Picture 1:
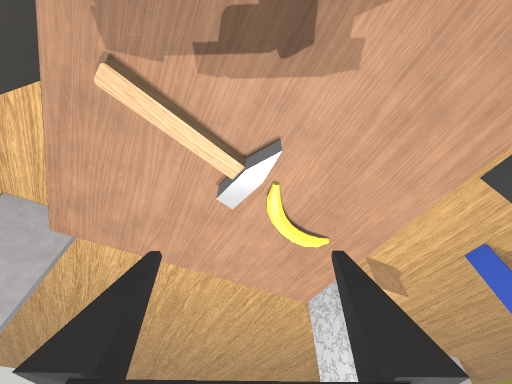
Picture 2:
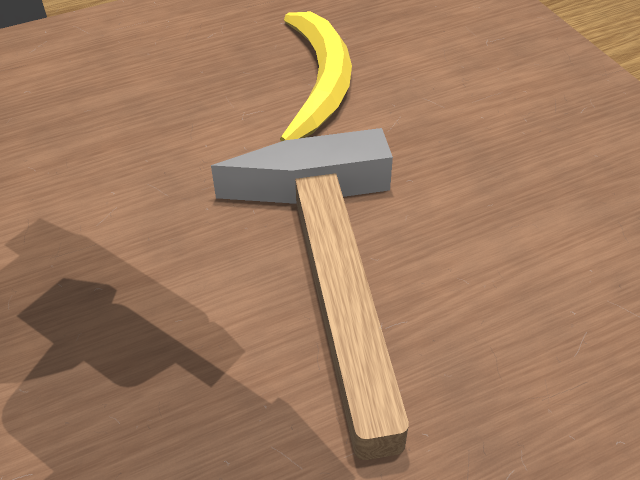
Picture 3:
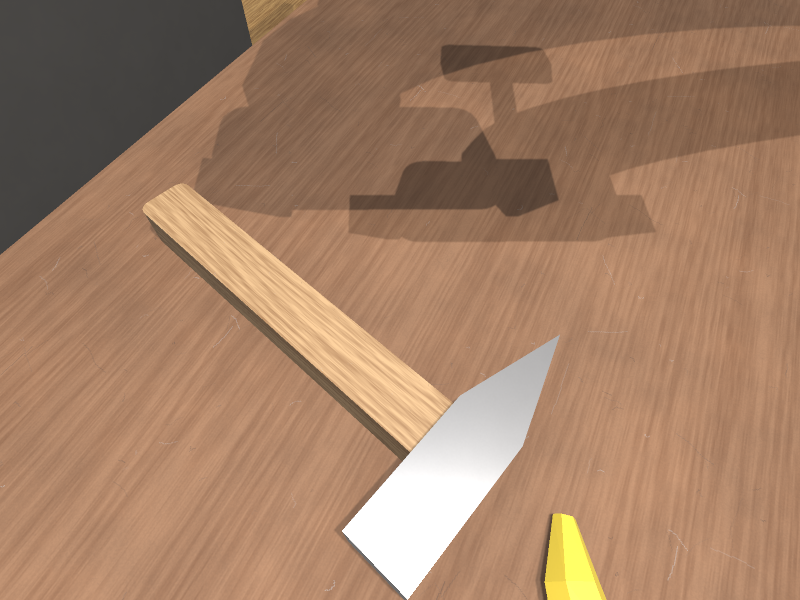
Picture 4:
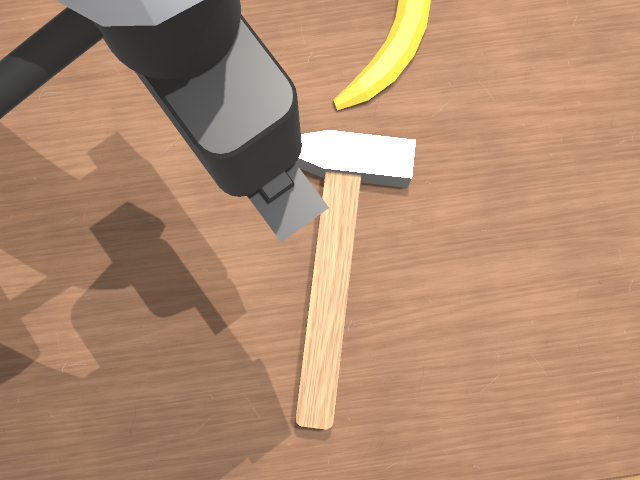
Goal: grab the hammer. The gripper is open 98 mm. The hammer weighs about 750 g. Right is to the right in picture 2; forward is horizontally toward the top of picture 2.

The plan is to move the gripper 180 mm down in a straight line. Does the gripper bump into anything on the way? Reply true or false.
false
